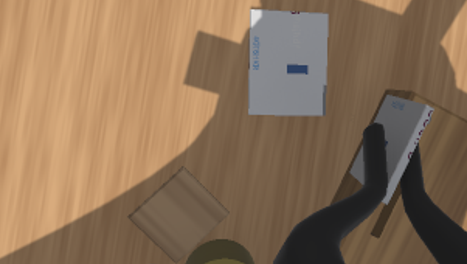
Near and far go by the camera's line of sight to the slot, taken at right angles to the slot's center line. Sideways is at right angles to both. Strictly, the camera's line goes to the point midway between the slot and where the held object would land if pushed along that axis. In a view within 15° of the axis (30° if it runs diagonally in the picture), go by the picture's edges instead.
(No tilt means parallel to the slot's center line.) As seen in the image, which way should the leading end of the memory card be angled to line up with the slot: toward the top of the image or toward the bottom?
bottom
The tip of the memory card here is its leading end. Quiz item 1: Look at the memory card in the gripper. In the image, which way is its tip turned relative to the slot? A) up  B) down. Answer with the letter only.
A
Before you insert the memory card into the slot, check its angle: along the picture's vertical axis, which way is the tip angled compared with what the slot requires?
Up
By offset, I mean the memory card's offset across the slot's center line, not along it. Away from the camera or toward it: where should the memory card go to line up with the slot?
Away from it
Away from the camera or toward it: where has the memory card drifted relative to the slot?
Toward it
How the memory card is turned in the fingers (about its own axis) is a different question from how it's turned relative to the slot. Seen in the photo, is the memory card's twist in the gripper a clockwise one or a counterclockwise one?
It's a clockwise twist.
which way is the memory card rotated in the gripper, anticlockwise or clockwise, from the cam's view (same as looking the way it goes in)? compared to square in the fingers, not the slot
clockwise
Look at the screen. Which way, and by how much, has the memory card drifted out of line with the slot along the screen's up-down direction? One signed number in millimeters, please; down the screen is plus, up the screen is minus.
-12.9 mm
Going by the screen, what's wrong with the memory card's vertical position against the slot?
It's high
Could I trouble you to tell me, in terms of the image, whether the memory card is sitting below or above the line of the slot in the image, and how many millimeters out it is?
Above, 12.9 mm
